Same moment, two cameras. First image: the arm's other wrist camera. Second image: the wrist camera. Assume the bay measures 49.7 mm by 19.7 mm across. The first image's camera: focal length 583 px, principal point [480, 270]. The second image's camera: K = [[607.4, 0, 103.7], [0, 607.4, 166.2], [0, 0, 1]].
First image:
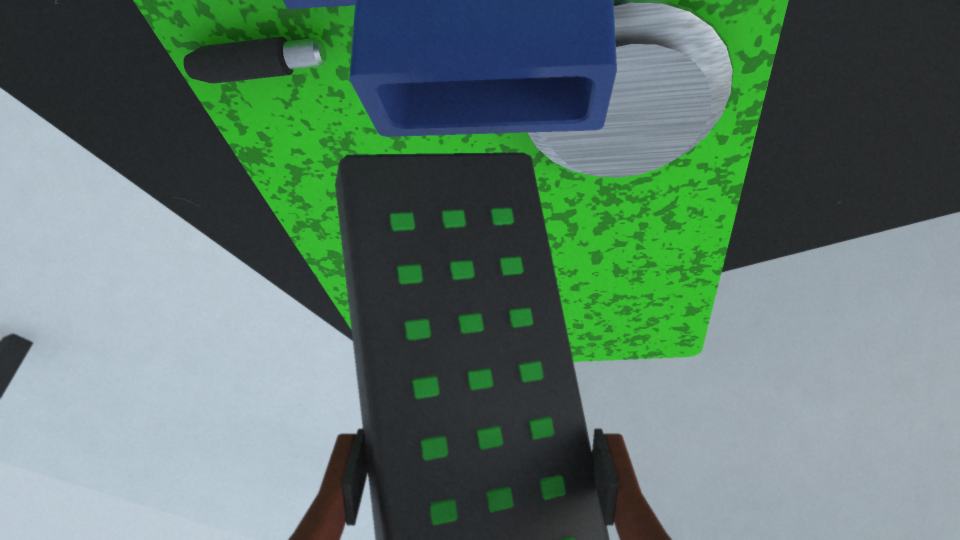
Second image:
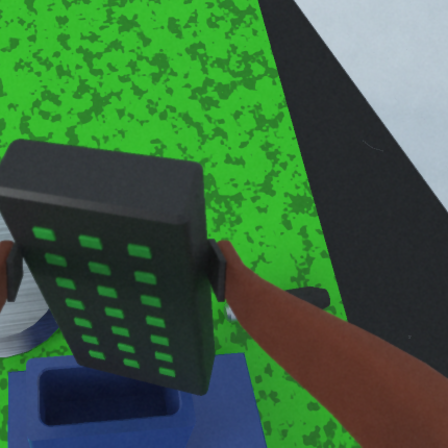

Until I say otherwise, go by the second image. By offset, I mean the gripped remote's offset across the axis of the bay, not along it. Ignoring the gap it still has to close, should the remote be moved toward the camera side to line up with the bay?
Yes

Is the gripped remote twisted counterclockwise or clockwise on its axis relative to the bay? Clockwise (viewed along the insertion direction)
clockwise

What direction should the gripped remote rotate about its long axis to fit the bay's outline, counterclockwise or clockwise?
counterclockwise

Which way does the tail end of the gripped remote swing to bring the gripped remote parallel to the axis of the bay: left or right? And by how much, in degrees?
right, 10°

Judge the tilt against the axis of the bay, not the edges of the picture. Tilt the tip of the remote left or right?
Left

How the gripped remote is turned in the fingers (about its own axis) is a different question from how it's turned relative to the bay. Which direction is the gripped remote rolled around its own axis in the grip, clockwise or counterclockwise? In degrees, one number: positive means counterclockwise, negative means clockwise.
-18

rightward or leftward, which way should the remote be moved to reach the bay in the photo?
leftward

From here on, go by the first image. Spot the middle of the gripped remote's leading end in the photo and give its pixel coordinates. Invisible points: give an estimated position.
[433, 166]

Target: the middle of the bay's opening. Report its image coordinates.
[485, 104]

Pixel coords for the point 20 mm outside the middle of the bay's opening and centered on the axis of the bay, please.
[484, 182]

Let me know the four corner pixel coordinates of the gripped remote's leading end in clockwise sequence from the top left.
[344, 154], [526, 152], [507, 176], [339, 181]

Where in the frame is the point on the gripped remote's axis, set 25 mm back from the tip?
[449, 263]

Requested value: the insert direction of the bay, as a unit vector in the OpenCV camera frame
[0.01, -0.97, 0.25]

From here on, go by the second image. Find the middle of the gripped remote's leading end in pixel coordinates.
[144, 358]

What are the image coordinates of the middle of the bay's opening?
[108, 391]

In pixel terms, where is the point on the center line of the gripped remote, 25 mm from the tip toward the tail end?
[136, 327]

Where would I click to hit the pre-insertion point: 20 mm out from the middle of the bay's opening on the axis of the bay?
[110, 370]

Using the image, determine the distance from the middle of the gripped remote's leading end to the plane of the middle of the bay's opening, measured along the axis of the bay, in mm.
13.0 mm

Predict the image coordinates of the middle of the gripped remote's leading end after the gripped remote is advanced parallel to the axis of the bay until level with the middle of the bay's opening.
[142, 371]

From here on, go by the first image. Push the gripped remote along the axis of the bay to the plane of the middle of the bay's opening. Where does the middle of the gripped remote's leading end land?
[435, 119]
